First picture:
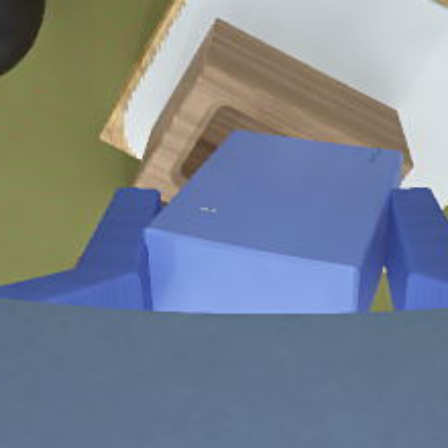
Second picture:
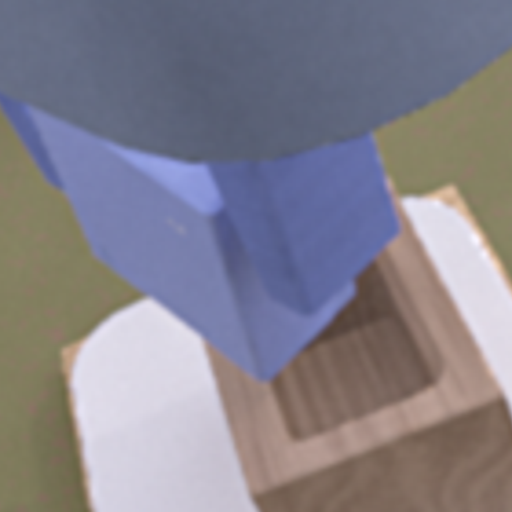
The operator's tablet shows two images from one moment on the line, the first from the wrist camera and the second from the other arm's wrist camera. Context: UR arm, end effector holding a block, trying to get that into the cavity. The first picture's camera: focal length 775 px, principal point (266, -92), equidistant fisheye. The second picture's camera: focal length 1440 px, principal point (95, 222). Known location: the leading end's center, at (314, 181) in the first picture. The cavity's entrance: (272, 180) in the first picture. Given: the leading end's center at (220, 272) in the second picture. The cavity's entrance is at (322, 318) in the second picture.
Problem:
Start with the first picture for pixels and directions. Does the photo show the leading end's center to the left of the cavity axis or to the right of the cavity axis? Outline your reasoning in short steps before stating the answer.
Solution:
Leading end at (314, 181), cavity at (272, 180)
Gap along the axis ≈ 9.2 mm
Pushed straight in, it lands at (312, 151)
Its miss has a component of 40.7 px right
Scale that way ≈ 6.07 px/mm
Offset = 40.7 / 6.07 = 6.7 mm
So: right
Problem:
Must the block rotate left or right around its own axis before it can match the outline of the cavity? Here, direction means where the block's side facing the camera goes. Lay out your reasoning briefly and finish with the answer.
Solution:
Across its leading end, its midline runs from (236, 168) to (397, 192)
Matched to the cavity, that would run from (245, 134) to (383, 225)
So it's rolled about 30° left
So: right
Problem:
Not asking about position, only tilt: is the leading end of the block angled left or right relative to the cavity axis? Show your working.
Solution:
Leading end at (314, 181)
30 mm back along its center line: (249, 292)
If it were straight, that would be at (323, 309)
The difference has a component of 74.0 px left
At about 8.37 px/mm, that's 74.0 / 8.37 = 8.8 mm
Its back end leans asin(8.8 / 30) = 17° that way, so its leading end points right
So: right
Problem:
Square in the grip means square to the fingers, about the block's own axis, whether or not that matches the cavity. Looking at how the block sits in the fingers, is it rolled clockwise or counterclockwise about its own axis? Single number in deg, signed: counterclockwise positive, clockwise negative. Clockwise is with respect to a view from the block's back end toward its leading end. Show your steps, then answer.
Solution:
Across its leading end, its midline runs from (236, 168) to (397, 192)
Square in the fingers, that would run from (236, 169) to (397, 191)
So it's rolled about 1° clockwise
So: -1
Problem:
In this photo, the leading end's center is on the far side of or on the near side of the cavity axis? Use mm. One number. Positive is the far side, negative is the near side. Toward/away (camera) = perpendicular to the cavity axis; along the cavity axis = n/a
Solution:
-5.4
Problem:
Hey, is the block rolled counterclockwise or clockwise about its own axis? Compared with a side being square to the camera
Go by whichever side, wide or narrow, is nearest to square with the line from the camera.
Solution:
counterclockwise
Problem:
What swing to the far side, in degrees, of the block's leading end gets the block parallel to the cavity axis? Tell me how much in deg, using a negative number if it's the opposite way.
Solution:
-4
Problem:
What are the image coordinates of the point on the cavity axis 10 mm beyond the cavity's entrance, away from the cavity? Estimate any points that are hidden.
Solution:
(271, 213)
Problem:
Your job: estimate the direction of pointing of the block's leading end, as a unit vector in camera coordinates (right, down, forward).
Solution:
[0.31, -0.14, 0.94]
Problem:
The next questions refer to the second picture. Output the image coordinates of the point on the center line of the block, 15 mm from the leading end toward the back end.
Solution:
(194, 192)
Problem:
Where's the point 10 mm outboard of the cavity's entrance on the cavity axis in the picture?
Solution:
(294, 254)
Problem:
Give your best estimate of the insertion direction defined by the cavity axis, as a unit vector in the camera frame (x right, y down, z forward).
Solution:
[0.39, 0.72, 0.58]
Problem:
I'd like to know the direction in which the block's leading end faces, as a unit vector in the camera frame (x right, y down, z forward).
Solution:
[0.24, 0.56, 0.79]
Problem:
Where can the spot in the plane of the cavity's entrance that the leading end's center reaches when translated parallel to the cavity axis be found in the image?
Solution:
(248, 329)
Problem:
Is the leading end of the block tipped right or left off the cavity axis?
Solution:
left
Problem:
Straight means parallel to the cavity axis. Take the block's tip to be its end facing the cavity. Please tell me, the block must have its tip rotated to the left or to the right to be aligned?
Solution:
To the right.
